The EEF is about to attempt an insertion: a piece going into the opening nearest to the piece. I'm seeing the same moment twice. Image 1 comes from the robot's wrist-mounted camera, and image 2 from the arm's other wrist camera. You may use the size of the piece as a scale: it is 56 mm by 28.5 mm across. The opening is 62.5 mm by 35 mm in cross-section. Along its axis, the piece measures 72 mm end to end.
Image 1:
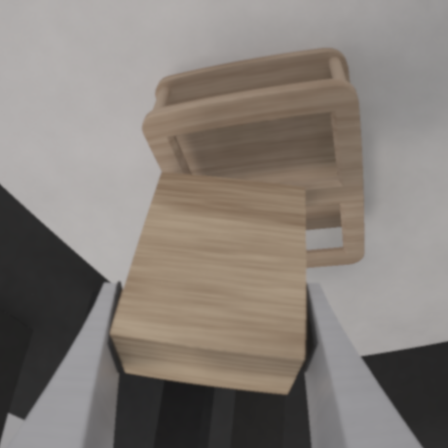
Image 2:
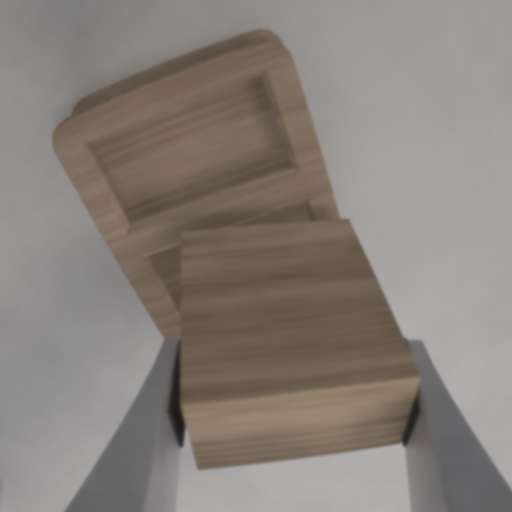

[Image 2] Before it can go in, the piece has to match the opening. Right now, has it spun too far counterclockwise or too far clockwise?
clockwise

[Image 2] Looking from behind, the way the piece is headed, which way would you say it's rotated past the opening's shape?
Clockwise.

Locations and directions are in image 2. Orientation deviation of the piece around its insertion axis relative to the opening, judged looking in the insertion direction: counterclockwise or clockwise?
clockwise

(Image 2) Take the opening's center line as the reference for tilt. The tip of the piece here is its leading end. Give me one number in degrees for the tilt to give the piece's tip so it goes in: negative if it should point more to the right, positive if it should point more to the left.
-2°

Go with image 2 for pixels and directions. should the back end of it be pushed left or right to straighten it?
left

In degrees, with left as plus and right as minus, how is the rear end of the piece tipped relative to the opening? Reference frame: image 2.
-2°

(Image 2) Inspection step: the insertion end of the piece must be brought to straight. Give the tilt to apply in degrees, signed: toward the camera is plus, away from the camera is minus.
-2°

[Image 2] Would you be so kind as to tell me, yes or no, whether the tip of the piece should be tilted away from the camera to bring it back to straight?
Yes

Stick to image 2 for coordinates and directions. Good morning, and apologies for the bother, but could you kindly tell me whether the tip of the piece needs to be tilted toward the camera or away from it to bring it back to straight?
Away

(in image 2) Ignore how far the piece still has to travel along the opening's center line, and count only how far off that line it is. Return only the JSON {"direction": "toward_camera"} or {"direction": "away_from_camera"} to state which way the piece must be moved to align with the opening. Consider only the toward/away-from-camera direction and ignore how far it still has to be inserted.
{"direction": "away_from_camera"}

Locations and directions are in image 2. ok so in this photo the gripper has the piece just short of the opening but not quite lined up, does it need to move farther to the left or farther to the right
farther to the left
